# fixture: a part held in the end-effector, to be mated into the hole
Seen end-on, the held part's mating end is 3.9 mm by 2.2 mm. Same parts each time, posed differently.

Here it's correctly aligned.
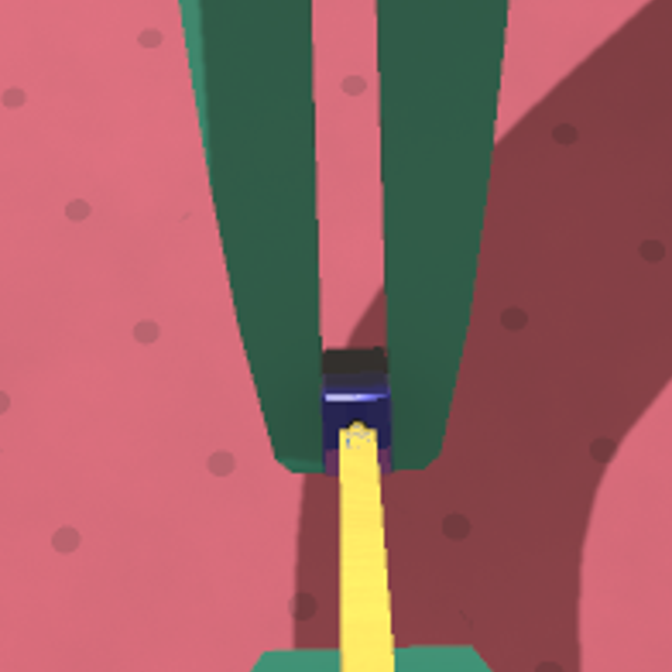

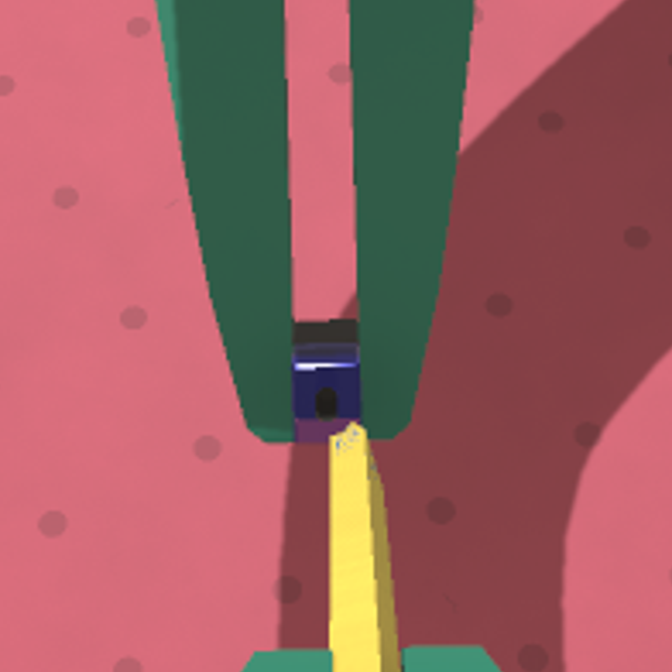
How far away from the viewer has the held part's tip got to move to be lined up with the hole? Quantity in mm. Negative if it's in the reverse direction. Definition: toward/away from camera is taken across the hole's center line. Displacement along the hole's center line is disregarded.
-3.3
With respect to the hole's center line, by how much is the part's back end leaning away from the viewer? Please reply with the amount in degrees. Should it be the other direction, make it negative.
0
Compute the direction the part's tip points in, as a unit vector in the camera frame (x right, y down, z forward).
[0.02, -0.31, 0.95]

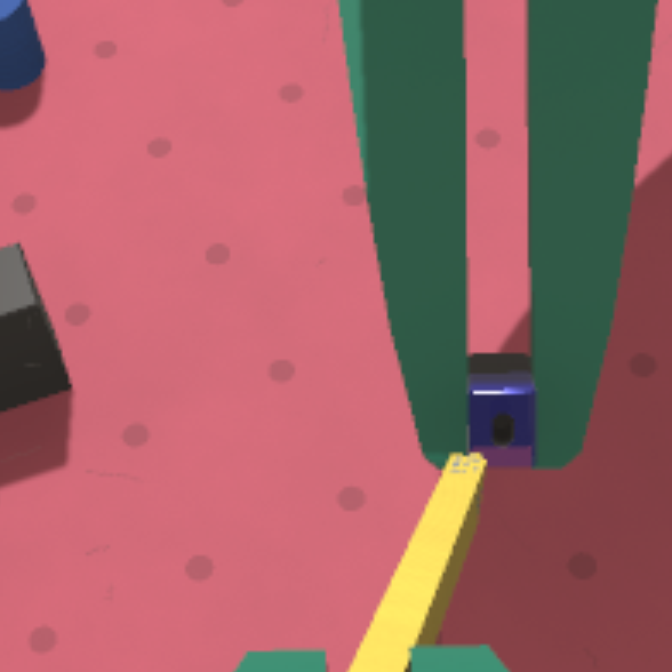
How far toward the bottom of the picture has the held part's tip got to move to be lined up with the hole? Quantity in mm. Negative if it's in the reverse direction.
-1.7
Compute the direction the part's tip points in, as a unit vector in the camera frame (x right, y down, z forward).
[0.22, -0.26, 0.94]

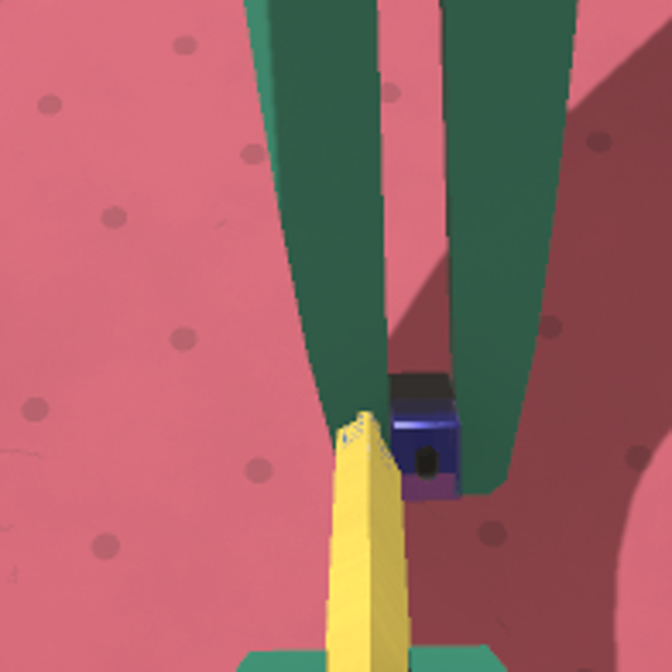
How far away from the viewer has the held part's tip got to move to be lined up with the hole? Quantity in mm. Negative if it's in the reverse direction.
6.7
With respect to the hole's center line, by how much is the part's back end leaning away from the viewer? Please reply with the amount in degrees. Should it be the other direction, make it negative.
1
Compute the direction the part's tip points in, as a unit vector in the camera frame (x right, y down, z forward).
[0.05, -0.34, 0.94]

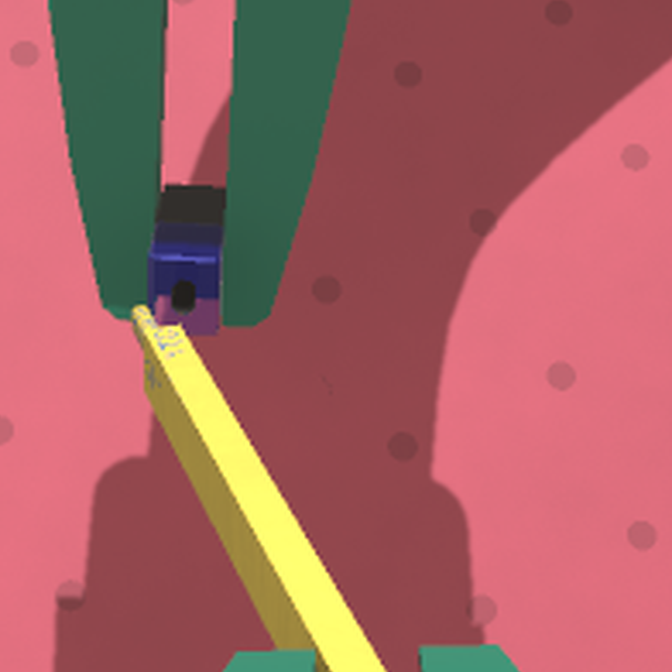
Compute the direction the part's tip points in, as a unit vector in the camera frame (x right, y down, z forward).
[-0.33, -0.52, 0.79]

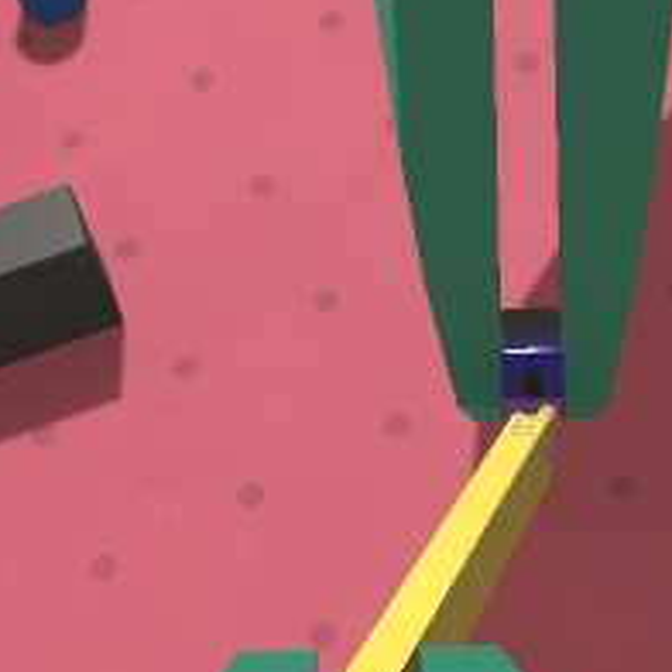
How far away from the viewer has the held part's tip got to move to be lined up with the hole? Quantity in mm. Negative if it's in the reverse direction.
3.6
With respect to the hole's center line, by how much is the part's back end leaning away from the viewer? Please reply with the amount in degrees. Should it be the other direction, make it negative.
1
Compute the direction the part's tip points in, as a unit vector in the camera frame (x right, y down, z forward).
[0.34, -0.34, 0.88]

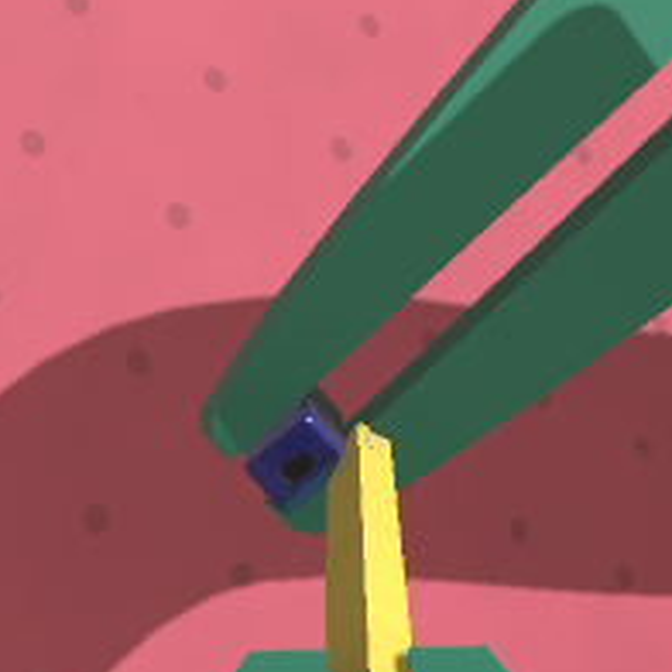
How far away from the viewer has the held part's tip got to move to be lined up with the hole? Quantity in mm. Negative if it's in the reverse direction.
3.3
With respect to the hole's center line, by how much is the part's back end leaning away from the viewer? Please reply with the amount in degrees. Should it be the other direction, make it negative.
1
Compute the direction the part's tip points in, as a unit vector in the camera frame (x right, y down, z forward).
[0.03, -0.31, 0.95]

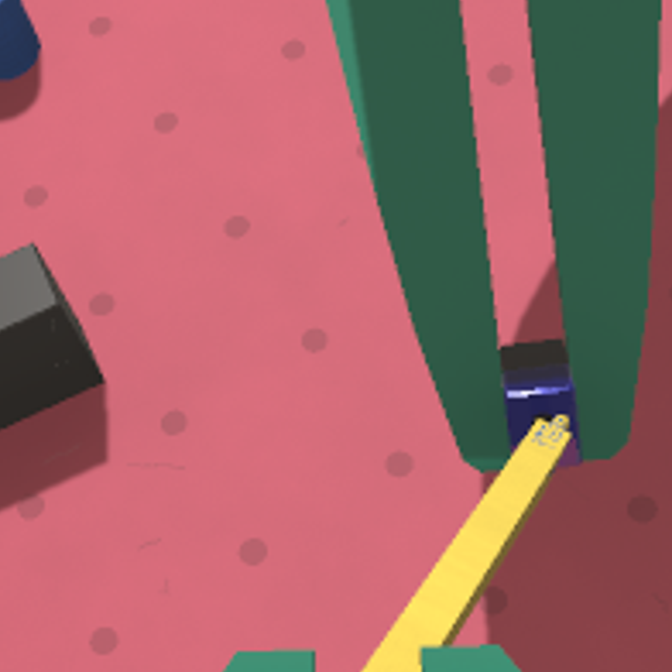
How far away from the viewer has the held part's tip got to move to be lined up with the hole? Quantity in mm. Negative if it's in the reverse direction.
1.5
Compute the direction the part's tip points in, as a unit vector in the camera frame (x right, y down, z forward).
[0.36, -0.33, 0.88]
